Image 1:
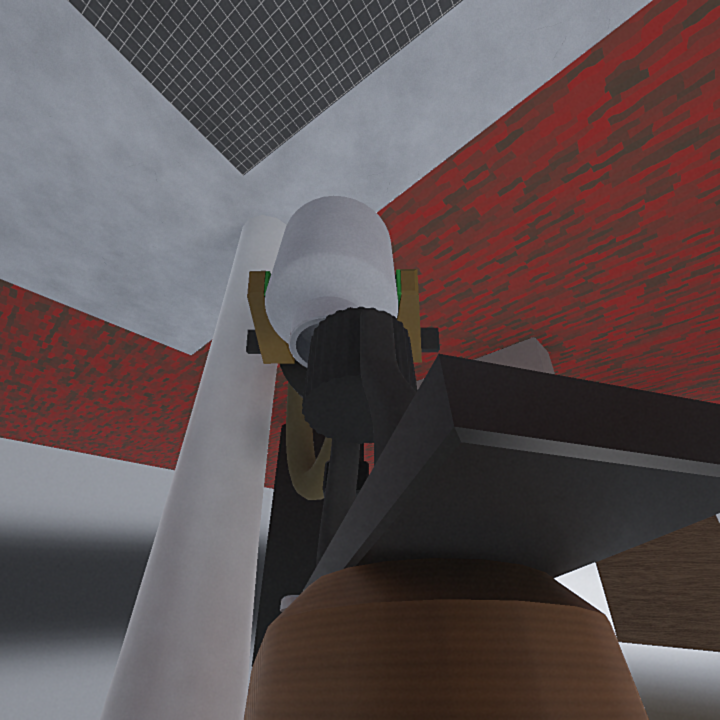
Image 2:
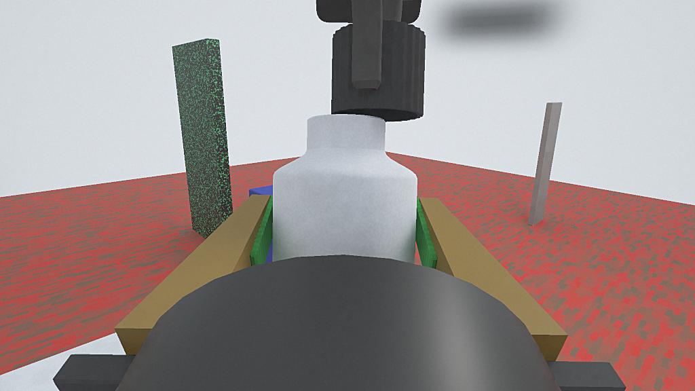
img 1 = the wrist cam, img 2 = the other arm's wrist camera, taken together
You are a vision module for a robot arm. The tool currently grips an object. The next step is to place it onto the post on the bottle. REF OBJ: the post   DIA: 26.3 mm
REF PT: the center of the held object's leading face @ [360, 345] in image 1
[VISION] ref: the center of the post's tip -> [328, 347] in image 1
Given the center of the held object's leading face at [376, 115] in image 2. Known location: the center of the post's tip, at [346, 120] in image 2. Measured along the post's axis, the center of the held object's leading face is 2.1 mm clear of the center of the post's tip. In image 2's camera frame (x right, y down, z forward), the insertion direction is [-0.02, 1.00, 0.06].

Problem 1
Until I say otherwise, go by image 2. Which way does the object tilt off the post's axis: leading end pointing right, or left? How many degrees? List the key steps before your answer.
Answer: Leading end at [376, 115]
10 mm back along its center line: [377, 86]
If it were straight, that would be at [377, 86]
The difference has a component of 0.0 px right
At about 2.92 px/mm, that's 0.0 / 2.92 = 0.0 mm
Its tail end leans asin(0.0 / 10) = 0° that way
Final answer: 0°
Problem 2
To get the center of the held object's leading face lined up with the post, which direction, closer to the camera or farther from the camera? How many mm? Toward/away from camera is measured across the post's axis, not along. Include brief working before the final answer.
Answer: Image 2: leading end at [376, 115], post at [346, 120]
Image 1: leading end at [360, 345], post at [328, 347]
Let g be the gap along the axis, d the offset away from image 2's camera, and s the offset to the right in image 2
s ≈ 10.3 mm
In image 2 it looks 1.7 mm out along the axis: 0.99 g - 0.14 d + 0.01 s = 1.7
In image 1 it looks -1.5 mm out along the axis: 0.7 g - 0.71 d - 0.07 s = -1.5
Solving: g = 2.1 mm, d = 3.1 mm
Final answer: 3.1 mm closer
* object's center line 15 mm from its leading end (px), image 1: [360, 382]
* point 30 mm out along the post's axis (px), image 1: [322, 425]
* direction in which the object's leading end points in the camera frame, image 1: [0.00, -0.72, 0.69]
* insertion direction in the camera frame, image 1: [0.00, -0.72, 0.69]
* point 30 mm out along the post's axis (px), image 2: [348, 28]
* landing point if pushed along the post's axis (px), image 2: [376, 122]
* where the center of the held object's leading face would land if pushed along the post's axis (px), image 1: [360, 341]
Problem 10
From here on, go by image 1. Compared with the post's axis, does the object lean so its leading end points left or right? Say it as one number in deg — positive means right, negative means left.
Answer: 0
